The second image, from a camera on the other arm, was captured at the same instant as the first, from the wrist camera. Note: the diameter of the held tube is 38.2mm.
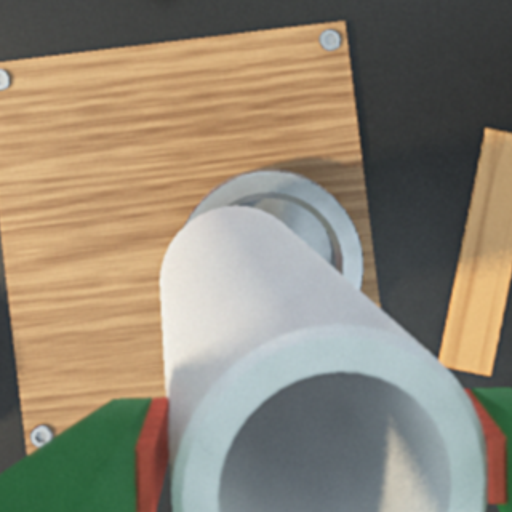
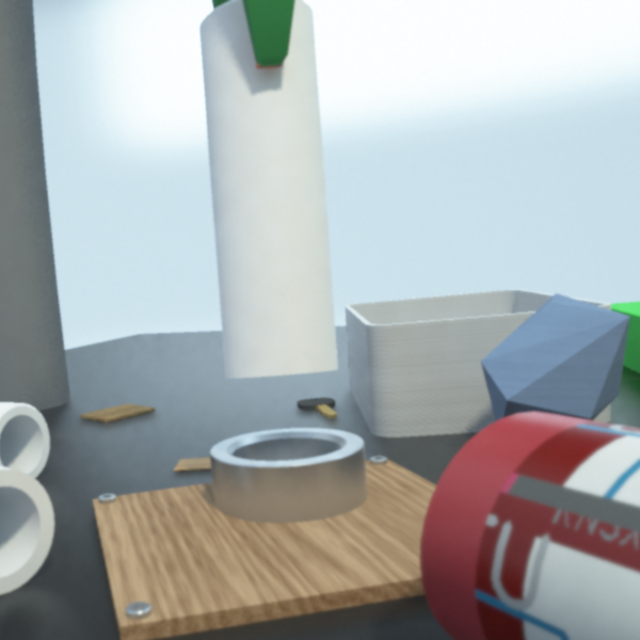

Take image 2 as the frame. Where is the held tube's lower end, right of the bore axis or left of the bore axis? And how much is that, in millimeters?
0.3 mm right
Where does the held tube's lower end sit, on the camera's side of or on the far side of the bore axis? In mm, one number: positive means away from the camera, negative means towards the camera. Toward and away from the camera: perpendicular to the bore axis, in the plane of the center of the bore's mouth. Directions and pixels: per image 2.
-9.4
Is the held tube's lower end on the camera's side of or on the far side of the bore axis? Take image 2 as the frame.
camera's side
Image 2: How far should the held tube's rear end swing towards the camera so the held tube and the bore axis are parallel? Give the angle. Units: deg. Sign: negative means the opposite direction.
7
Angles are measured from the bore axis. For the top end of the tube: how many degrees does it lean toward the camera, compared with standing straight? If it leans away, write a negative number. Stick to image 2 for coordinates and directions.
-7°
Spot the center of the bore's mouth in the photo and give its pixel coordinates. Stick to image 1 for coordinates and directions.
[269, 266]
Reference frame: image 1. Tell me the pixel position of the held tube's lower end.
[235, 279]
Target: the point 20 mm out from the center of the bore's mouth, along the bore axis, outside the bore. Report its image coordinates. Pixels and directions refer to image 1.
[270, 279]
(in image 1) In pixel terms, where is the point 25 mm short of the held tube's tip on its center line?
[246, 302]
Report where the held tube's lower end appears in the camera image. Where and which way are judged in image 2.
[281, 373]
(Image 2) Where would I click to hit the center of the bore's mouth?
[285, 445]
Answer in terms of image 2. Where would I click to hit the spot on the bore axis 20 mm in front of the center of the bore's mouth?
[281, 390]
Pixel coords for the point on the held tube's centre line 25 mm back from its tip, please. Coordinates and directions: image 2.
[275, 300]
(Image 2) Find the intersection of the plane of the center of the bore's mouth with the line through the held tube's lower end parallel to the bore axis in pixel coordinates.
[287, 451]
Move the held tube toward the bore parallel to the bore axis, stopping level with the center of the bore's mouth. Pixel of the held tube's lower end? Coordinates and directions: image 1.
[237, 262]
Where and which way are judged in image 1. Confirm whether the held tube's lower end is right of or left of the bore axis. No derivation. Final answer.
left
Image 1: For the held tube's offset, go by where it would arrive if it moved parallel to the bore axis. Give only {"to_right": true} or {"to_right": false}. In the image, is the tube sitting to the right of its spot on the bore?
{"to_right": false}
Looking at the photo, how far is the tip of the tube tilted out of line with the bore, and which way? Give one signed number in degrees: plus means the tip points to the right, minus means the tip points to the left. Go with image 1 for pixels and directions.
-7°
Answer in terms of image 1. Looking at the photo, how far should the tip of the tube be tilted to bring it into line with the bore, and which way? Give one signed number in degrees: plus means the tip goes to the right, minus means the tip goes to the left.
7°
